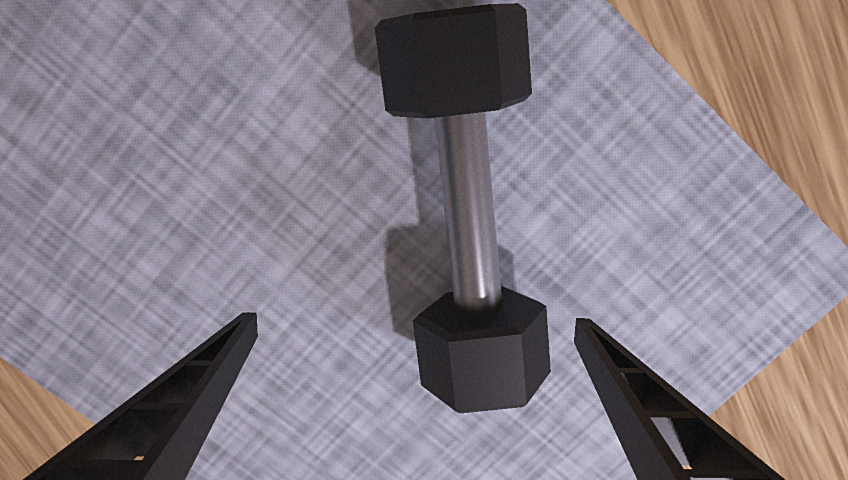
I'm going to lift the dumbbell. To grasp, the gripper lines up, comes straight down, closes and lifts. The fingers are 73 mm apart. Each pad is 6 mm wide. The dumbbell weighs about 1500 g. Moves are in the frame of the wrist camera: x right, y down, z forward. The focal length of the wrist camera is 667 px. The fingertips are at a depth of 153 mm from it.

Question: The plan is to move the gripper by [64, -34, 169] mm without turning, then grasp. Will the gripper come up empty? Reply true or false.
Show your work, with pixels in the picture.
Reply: Open fingertips: [478, 210] and [628, 213]
Their height above the table: 30 mm
Way in: a finger hits the dumbbell at [472, 221].
Answer: true

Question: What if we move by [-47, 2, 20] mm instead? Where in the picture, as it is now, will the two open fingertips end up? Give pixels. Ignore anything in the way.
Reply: [95, 321] and [377, 326]

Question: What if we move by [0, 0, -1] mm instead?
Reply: [256, 325] and [575, 330]

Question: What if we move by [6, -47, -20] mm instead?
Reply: [264, 100] and [629, 108]

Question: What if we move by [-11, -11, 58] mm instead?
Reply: [267, 267] and [497, 271]
